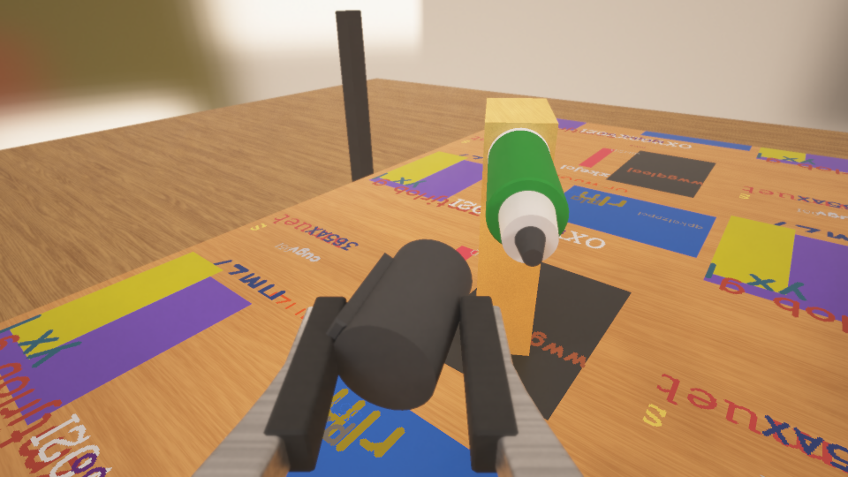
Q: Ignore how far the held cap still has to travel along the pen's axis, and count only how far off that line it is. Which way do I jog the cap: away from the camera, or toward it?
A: toward
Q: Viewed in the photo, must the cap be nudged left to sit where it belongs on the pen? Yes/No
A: No
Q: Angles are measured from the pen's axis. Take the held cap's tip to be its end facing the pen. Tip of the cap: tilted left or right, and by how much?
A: Right by 8.8°
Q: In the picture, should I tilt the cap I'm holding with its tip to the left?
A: Yes
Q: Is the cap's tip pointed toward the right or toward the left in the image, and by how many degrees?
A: Toward the right, 8.8°
